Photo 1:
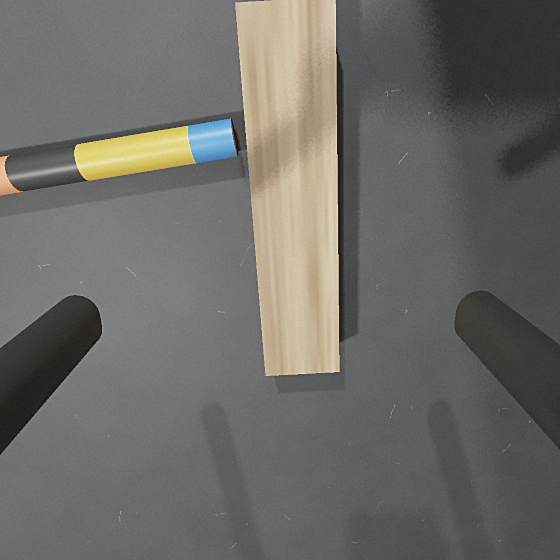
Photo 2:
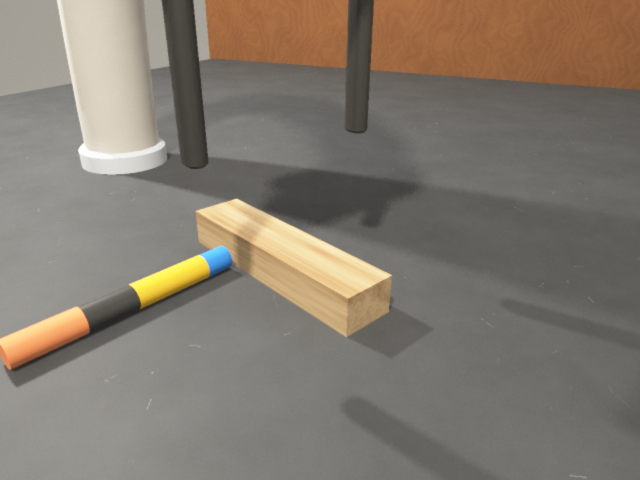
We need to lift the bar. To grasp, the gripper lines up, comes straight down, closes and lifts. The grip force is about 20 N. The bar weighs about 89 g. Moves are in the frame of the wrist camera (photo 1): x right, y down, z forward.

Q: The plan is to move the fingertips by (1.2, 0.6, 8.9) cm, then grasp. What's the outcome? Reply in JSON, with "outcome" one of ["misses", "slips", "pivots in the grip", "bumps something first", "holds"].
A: {"outcome": "holds"}
